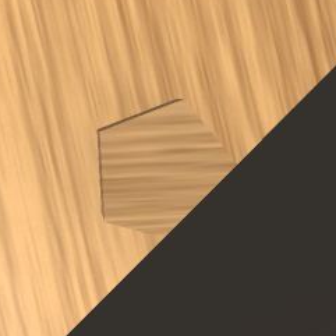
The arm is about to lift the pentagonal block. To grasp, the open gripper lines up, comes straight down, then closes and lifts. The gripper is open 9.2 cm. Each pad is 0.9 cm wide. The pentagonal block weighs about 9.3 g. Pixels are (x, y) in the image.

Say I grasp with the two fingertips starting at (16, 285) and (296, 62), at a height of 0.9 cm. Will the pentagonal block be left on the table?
No.
